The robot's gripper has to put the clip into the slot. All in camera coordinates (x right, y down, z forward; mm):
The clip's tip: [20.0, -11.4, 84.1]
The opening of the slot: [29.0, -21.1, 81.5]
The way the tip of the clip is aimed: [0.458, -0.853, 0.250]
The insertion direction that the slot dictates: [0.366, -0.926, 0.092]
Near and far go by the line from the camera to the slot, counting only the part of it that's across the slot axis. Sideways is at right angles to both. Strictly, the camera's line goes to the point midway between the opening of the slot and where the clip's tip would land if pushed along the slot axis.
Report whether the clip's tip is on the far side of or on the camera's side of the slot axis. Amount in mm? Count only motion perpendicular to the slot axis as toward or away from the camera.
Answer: far side, 3 mm
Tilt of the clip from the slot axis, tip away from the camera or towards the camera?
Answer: away
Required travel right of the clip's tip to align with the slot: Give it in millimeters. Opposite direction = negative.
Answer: 5
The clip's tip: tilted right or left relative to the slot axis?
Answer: right
